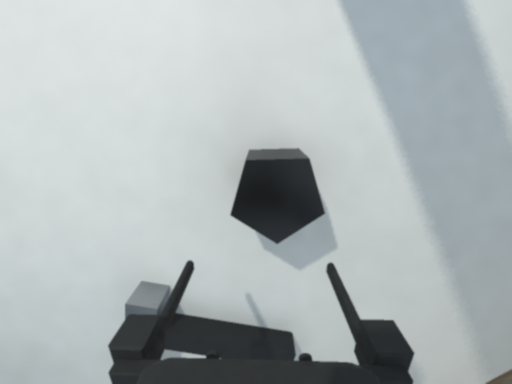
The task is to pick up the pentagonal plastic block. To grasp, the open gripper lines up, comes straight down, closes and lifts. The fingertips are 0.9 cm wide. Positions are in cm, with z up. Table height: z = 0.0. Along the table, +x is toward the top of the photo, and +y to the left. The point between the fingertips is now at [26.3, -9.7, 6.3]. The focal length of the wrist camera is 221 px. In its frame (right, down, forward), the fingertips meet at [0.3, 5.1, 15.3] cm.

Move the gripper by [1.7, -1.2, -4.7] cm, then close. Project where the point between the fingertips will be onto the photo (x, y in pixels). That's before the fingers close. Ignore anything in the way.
[273, 214]

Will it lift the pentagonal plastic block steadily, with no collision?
No

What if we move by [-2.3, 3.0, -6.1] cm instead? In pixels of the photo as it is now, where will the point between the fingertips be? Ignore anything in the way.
[230, 244]

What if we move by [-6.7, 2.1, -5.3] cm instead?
[238, 286]
